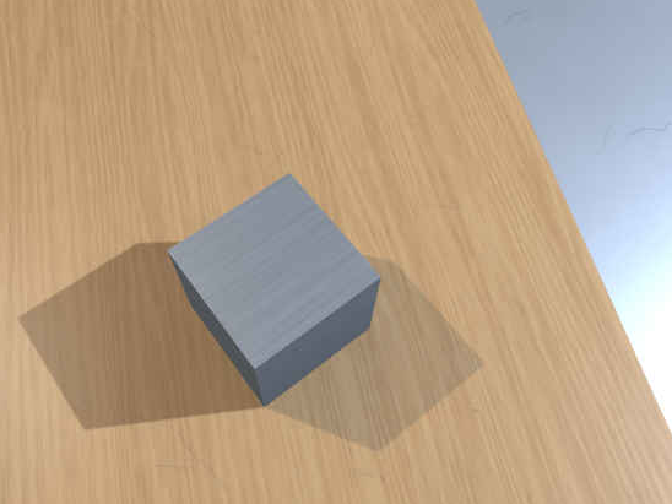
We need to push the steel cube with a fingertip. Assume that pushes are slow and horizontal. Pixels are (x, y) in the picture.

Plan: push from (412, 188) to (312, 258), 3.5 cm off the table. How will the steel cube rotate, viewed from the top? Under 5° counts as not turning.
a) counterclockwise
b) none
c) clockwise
b
